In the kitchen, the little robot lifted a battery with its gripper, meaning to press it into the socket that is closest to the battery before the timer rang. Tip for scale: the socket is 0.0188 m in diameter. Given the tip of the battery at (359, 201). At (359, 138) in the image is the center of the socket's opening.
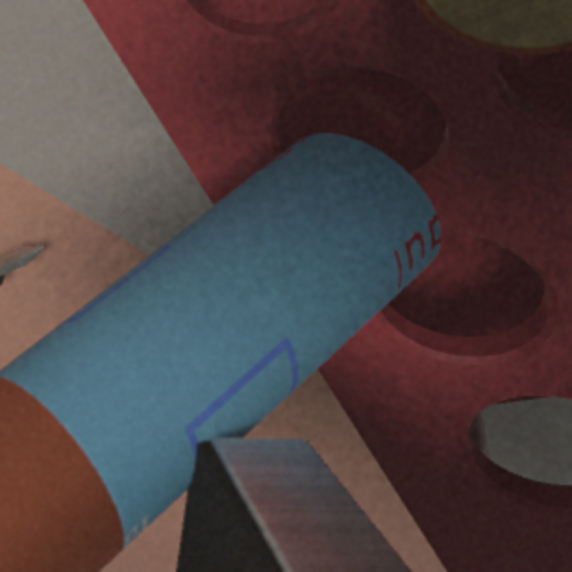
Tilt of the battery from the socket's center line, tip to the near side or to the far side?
Near side

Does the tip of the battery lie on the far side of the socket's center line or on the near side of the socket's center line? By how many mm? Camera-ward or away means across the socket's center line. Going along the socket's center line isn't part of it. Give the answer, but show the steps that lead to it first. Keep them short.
Tip at (359, 201), socket at (359, 138)
Gap along the axis ≈ 12.5 mm
Pushed straight in, it lands at (358, 146)
Its miss has a component of 8.3 px to the far side
Scale that way ≈ 6.92 px/mm
Offset = 8.3 / 6.92 = 1.2 mm
Answer: Far side, 1.2 mm

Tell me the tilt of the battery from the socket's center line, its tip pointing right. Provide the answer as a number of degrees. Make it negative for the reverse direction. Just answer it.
32

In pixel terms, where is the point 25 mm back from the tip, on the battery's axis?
(216, 321)

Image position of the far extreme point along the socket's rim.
(360, 202)
